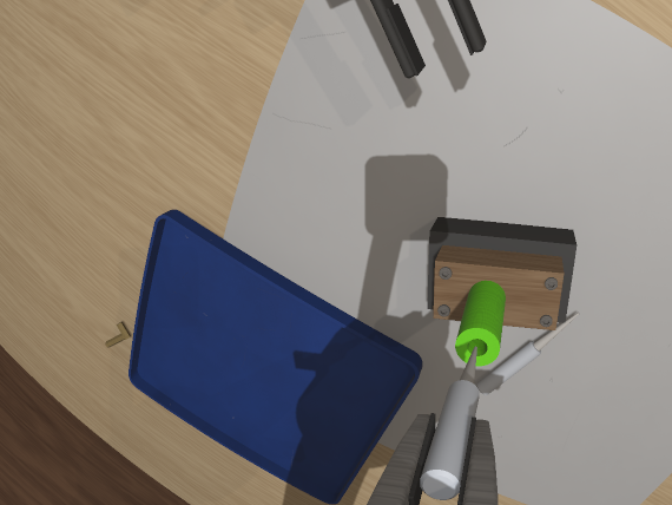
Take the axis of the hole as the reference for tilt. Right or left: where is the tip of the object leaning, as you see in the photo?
right
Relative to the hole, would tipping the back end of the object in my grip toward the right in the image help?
Yes
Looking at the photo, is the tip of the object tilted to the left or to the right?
To the right.
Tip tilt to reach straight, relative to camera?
5° toward the camera.
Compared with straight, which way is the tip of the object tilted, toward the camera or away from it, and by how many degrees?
Away from the camera, 5°
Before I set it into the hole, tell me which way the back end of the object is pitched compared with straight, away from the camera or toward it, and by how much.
Toward the camera by 5°
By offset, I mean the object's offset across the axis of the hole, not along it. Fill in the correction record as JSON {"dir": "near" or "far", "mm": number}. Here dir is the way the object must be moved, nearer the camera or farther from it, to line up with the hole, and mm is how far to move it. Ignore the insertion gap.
{"dir": "far", "mm": 6.2}
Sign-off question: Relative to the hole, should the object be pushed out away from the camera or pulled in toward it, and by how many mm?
Out away from the camera, 6.2 mm
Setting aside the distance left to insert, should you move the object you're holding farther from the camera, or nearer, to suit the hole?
Farther
